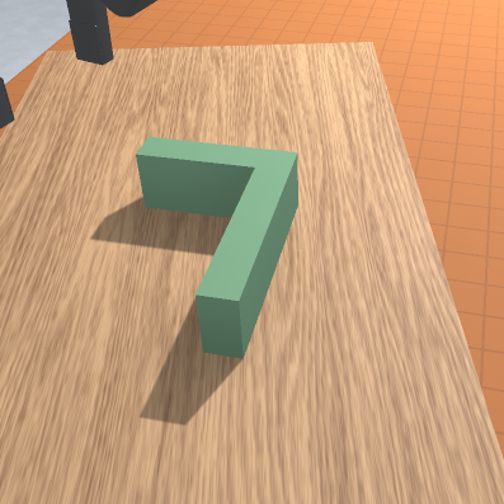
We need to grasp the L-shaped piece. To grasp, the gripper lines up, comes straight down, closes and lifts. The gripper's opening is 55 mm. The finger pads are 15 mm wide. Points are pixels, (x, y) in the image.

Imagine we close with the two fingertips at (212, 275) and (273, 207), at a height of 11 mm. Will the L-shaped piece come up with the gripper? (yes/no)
no
